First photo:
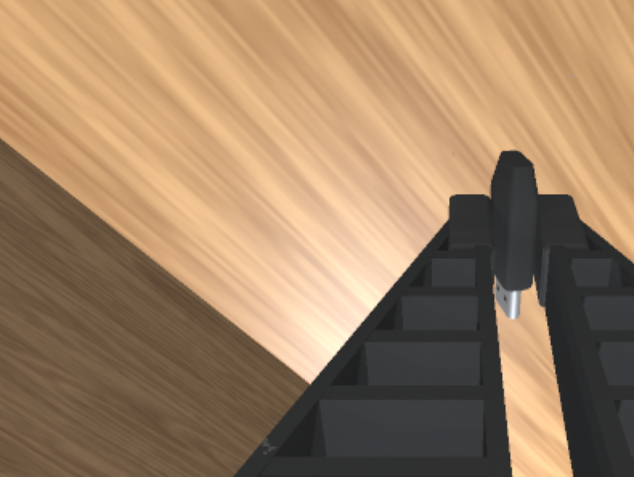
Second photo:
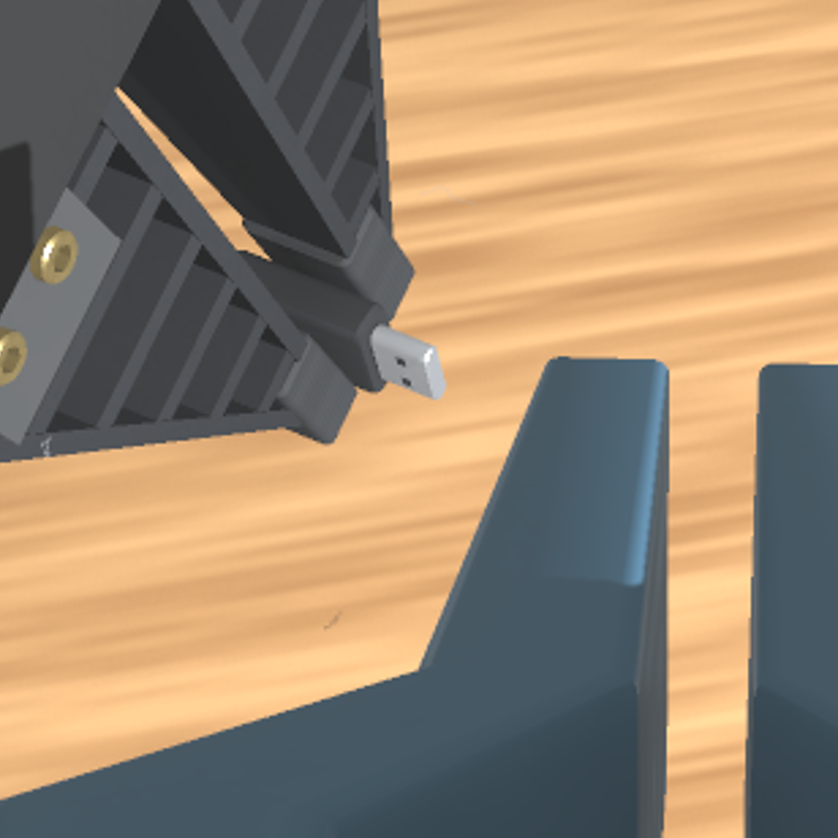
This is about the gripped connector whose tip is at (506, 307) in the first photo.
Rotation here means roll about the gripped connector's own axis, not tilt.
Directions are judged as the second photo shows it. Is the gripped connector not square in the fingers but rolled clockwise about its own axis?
yes

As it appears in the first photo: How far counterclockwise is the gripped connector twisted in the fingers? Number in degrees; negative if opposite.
17

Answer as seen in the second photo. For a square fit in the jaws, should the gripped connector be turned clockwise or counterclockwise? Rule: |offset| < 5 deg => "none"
counterclockwise
